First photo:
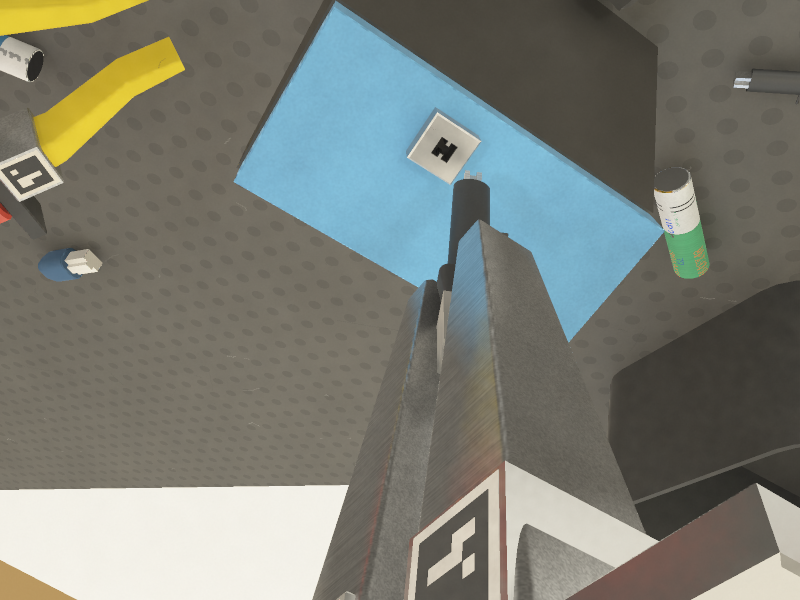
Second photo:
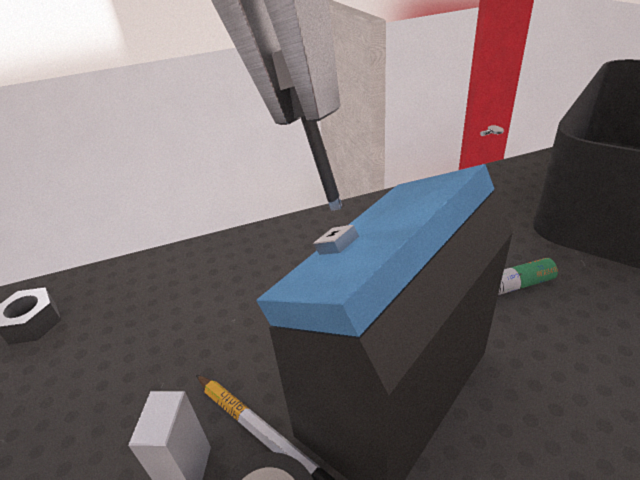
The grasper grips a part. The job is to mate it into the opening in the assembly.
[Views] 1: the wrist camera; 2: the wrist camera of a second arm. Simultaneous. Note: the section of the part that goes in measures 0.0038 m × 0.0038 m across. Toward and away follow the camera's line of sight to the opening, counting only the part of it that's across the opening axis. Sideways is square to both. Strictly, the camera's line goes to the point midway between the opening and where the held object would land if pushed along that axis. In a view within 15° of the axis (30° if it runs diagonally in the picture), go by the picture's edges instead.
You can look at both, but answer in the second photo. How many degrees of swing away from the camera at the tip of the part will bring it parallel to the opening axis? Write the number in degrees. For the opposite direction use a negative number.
-11
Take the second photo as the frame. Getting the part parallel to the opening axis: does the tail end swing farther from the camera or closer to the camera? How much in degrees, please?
Farther, 11 deg
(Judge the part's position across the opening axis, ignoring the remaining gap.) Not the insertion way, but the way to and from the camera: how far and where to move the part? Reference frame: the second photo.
4.2 mm closer to the camera
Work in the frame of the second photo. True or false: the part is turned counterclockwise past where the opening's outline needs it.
True
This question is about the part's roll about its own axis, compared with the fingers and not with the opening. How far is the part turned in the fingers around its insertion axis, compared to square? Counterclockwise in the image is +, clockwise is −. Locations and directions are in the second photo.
26°
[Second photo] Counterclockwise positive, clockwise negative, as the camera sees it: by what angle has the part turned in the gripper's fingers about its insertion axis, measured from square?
26°
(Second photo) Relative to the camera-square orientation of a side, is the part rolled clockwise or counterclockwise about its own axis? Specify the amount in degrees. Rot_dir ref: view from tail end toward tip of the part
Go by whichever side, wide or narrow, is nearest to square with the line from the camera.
Unclear from this view: probably between 31 deg clockwise and 19 deg counterclockwise. A closer look or another angle would help.
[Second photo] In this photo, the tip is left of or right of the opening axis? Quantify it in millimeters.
Right, 5.8 mm
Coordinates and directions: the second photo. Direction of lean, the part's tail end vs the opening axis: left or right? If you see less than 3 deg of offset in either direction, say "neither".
Right
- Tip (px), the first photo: (472, 178)
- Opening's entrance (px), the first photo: (444, 150)
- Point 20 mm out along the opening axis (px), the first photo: (453, 177)
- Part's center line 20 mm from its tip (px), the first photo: (470, 225)
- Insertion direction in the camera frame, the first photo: [-0.05, -0.47, 0.88]
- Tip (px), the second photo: (336, 208)
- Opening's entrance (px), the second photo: (333, 233)
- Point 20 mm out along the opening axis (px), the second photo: (310, 188)
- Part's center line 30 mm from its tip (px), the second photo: (314, 136)
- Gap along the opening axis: 7.7 mm
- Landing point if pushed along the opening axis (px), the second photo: (344, 224)
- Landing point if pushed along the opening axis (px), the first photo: (467, 167)
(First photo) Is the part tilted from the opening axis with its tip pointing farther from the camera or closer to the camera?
Closer
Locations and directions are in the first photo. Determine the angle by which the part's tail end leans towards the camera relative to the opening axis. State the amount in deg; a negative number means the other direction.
-7
